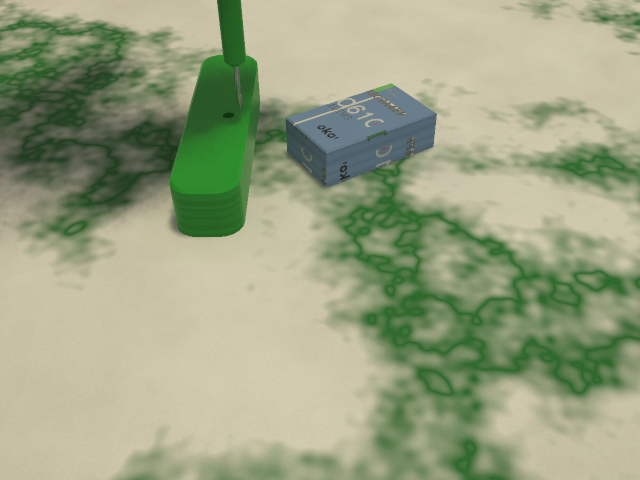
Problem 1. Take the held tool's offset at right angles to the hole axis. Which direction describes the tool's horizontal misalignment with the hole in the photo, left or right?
Right
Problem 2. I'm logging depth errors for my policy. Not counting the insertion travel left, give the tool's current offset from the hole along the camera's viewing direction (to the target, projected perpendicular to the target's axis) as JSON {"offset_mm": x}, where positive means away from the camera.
{"offset_mm": -6.3}
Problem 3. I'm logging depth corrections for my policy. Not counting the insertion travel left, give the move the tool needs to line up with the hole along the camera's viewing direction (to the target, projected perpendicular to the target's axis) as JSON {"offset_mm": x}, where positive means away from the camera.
{"offset_mm": 6.3}
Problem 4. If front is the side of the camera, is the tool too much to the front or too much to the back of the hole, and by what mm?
Too much to the front, 6.3 mm.
